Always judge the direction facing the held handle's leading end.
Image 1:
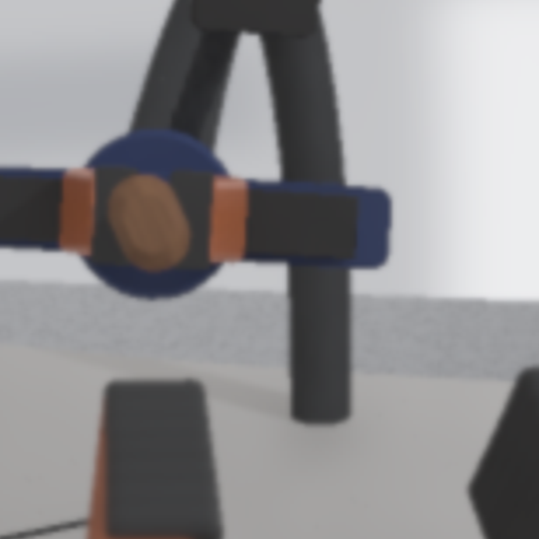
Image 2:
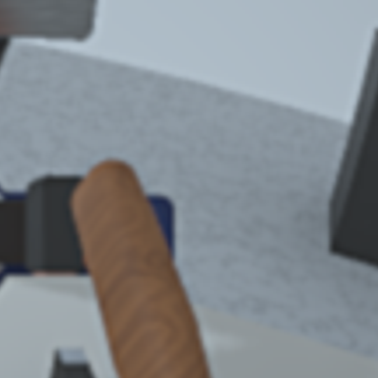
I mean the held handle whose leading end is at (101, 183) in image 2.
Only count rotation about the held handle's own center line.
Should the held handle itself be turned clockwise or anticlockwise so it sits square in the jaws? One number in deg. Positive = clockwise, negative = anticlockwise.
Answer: 27.5

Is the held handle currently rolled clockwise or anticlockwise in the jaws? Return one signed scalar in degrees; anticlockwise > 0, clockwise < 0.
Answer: 27.5
